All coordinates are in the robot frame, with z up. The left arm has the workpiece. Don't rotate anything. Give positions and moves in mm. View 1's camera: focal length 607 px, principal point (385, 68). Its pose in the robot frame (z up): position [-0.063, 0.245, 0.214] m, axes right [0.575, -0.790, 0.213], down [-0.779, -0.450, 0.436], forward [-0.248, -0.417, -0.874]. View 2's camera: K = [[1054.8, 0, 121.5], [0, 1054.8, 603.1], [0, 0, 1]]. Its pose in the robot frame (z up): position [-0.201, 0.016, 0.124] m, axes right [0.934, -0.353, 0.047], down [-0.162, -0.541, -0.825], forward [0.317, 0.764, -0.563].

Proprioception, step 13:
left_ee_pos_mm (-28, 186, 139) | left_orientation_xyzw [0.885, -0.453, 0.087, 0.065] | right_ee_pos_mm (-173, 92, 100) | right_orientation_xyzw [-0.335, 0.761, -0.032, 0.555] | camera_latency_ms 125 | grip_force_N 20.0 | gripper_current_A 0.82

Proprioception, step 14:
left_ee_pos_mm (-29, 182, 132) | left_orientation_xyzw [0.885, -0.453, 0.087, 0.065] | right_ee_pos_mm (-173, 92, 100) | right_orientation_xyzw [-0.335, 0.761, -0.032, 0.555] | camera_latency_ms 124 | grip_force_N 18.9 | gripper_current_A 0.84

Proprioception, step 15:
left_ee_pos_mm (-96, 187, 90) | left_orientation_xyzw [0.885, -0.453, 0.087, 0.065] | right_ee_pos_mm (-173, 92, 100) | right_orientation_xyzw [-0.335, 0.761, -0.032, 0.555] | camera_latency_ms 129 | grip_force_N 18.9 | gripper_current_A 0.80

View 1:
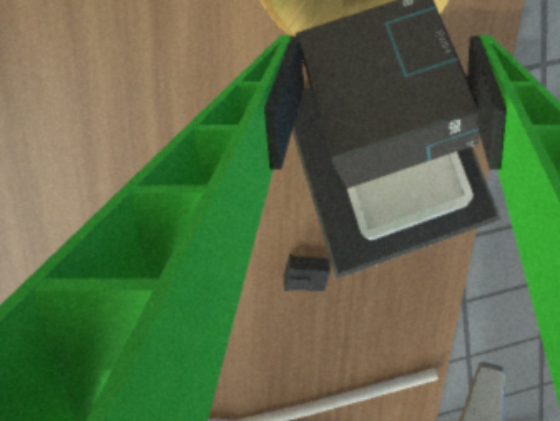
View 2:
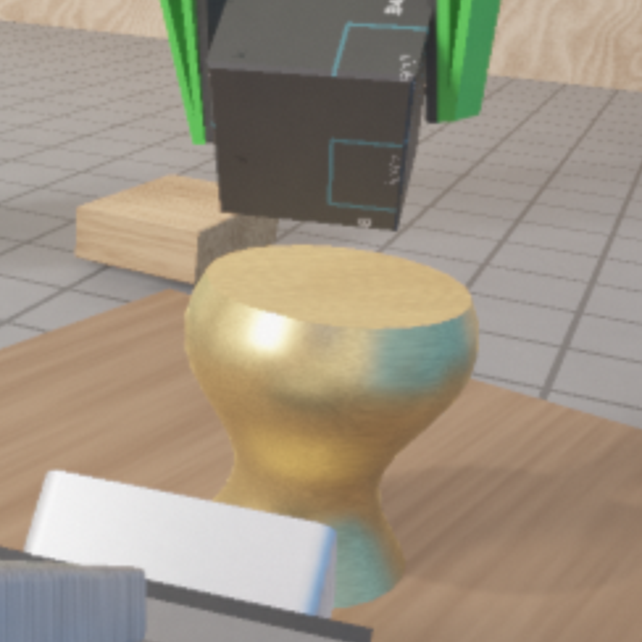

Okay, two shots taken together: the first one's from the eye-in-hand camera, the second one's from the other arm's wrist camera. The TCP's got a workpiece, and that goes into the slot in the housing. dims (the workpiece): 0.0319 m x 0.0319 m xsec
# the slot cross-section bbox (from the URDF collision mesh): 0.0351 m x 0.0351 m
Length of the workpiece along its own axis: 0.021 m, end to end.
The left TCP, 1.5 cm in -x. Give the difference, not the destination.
(-15, 0, 0)

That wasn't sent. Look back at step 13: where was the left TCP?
(-28, 186, 139)
